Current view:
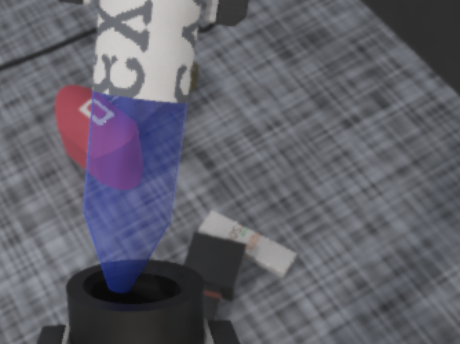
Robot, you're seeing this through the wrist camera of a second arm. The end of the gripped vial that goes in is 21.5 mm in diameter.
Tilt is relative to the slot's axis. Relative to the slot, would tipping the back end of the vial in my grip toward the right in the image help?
No
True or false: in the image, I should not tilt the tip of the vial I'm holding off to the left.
True
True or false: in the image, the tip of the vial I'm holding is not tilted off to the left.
False
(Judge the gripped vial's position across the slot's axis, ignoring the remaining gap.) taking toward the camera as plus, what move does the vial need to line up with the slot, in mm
-5.8 mm
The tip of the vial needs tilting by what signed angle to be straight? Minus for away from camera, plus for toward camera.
-2°
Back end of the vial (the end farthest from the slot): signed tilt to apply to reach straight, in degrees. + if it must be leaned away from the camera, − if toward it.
-2°
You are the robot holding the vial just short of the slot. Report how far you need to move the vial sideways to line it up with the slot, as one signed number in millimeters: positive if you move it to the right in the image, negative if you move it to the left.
+4.2 mm
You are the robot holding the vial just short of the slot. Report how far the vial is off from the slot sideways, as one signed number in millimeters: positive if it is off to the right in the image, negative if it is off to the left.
-4.2 mm
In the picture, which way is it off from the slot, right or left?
left
